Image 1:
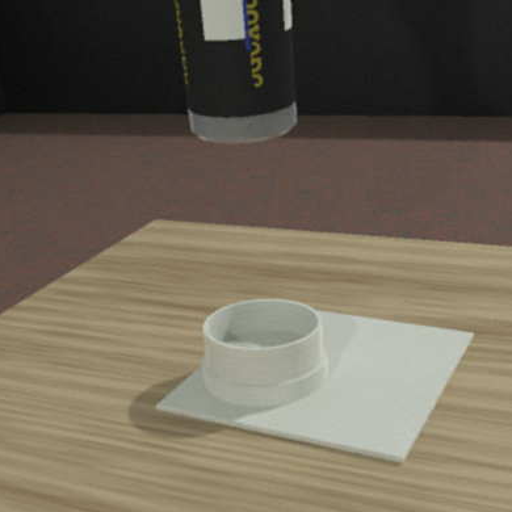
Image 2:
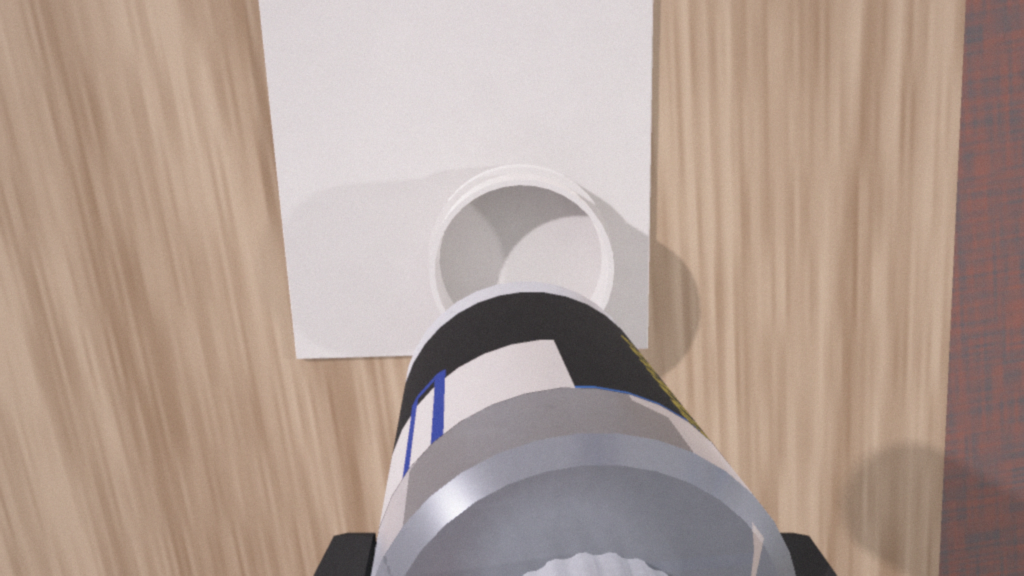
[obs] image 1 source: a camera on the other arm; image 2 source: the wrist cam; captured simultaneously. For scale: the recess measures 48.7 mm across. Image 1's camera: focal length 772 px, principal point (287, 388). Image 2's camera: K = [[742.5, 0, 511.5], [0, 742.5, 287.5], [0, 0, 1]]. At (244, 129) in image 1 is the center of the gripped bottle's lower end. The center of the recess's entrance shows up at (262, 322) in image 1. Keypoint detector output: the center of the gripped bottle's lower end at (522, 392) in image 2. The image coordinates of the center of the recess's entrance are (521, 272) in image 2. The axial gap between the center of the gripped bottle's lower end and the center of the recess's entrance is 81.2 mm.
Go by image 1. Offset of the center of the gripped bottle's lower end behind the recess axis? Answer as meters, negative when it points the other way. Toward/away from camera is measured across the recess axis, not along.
0.0027
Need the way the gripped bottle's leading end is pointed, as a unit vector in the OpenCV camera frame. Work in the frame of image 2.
[-0.08, -0.22, 0.97]
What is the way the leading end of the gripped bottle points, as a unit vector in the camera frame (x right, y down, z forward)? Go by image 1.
[0.06, 0.83, 0.56]
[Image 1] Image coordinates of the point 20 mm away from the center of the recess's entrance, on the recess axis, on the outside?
(259, 279)
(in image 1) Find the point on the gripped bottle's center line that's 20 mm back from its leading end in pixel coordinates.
(239, 74)
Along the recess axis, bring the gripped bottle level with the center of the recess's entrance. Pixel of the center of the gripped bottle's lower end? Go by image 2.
(516, 282)
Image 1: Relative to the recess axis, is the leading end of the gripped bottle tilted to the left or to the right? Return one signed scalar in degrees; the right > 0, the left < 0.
1.1
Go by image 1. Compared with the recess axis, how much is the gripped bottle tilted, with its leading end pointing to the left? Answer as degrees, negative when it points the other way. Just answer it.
-1.1
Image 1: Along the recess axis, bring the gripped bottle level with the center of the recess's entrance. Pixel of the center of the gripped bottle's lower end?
(257, 320)
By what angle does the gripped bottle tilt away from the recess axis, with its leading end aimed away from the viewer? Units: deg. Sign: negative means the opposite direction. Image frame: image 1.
4.2
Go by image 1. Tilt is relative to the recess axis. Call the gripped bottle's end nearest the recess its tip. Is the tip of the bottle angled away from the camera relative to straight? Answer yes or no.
yes
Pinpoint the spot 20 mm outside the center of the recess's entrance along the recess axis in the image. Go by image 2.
(523, 289)
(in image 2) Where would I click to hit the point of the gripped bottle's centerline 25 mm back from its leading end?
(538, 455)
